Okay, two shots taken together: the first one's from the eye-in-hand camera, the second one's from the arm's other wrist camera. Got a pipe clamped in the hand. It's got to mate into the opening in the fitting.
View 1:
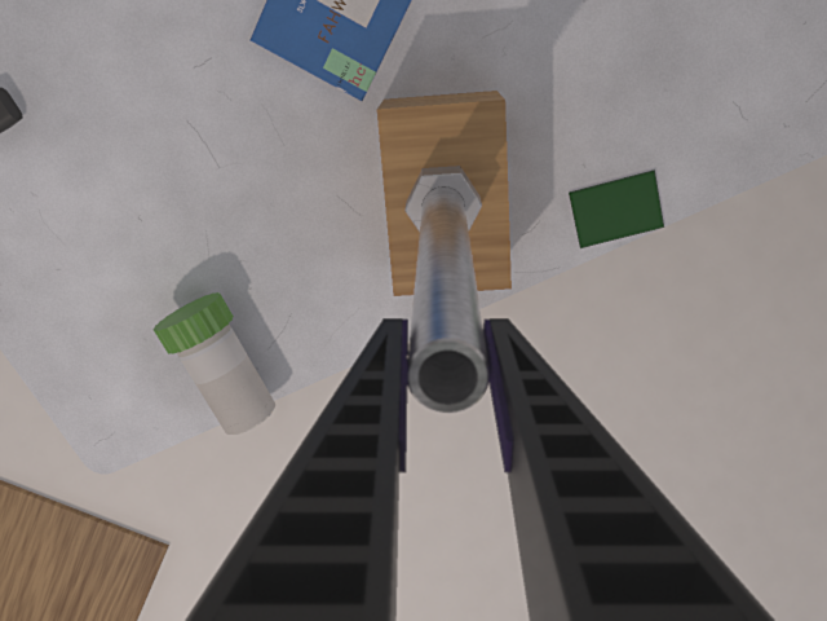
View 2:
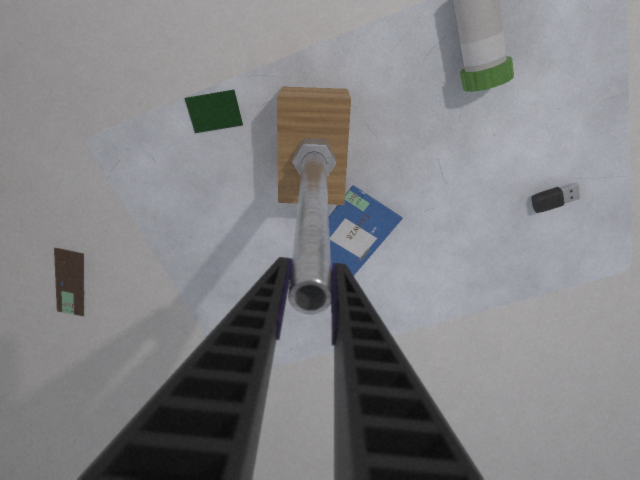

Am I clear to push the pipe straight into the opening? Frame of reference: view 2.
Yes. It's lined up and straight, so guide it straight in.
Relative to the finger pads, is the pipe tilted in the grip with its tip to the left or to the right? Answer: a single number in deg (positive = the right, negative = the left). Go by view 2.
-2
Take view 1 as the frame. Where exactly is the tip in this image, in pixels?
[443, 208]
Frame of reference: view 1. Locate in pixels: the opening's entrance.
[443, 208]
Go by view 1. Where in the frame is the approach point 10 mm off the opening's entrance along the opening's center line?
[443, 215]
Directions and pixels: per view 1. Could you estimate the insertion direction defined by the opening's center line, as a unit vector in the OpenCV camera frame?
[0.03, -0.35, 0.94]
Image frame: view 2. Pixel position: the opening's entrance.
[314, 163]
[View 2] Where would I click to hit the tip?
[314, 163]
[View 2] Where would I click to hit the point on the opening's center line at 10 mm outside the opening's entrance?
[314, 169]
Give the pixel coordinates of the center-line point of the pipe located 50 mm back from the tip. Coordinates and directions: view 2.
[313, 197]
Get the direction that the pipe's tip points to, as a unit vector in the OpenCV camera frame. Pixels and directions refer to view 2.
[0.00, -0.48, 0.88]
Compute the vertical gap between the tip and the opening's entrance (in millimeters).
0 mm
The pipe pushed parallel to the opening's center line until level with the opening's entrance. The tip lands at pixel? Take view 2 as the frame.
[314, 163]
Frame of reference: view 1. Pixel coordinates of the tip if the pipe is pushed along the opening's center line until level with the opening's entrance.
[443, 207]
